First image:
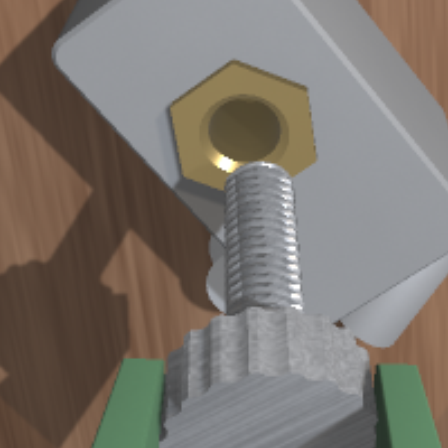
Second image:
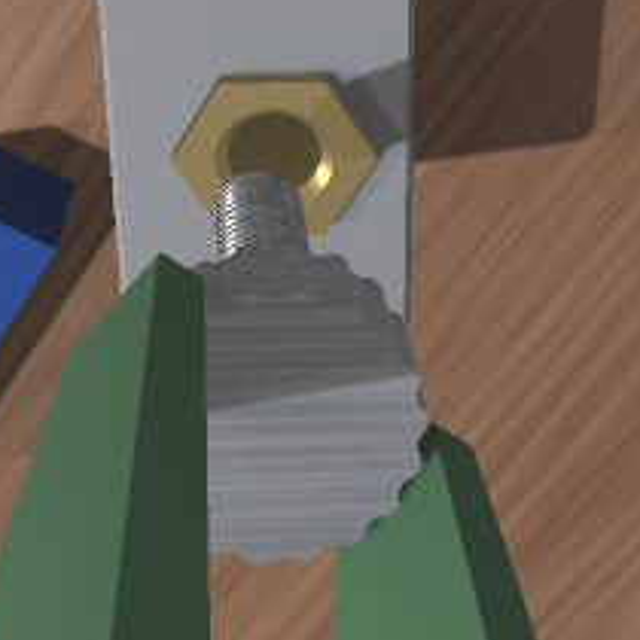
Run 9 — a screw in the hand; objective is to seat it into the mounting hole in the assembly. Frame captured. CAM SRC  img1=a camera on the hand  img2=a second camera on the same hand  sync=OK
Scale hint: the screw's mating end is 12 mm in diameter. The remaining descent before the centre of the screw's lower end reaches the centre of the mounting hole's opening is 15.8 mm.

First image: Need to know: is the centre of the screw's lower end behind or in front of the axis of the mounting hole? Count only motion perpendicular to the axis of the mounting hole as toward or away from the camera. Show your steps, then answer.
The first image: tip at [259, 185], mounting hole at [244, 135]
The second image: tip at [257, 211], mounting hole at [273, 160]
Let g be the gap along the axis, d the offset away from the first image's camera, and s the offset to the right in the first image
s ≈ 3.2 mm
In the first image it looks 8.4 mm out along the axis: 0.48 g + 0.88 d - 0.02 s = 8.4
In the second image it looks 6.5 mm out along the axis: 0.55 g - 0.65 d - 0.52 s = 6.5
Solving: g = 15.9 mm, d = 0.9 mm
Final answer: Behind

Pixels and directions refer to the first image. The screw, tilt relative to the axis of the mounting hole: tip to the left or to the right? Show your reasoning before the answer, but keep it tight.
Tip at [259, 185]
30 mm back along its center line: [265, 327]
If it were straight, that would be at [253, 296]
The difference has a component of 14.3 px to the right
At about 6.94 px/mm, that's 14.3 / 6.94 = 2.1 mm
Its rear end leans asin(2.1 / 30) = 4° that way, so its tip points to the left
Final answer: Left

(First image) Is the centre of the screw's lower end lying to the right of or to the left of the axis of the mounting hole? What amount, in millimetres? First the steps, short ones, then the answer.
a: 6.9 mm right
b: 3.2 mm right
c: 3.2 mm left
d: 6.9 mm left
Tip at [259, 185], mounting hole at [244, 135]
Gap along the axis ≈ 15.8 mm
Pushed straight in, it lands at [261, 140]
Its miss has a component of 17.6 px to the right
Scale that way ≈ 5.44 px/mm
Offset = 17.6 / 5.44 = 3.2 mm
Final answer: b

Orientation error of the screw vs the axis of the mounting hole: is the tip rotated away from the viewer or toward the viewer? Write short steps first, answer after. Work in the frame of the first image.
If it were straight, the screw would be seen about 31° from end-on
It's seen about 43° from end-on
Its rear end leans 43 - 31 = 12° away from the viewer, so its tip points toward the viewer
Final answer: Toward

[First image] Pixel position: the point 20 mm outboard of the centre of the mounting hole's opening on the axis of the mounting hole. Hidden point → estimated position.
[239, 192]

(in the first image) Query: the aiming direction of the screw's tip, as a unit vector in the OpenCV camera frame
[-0.06, -0.55, 0.83]

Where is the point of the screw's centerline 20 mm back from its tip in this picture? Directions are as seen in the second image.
[264, 285]

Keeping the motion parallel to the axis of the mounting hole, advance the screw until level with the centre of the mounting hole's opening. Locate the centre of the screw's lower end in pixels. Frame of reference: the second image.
[260, 143]
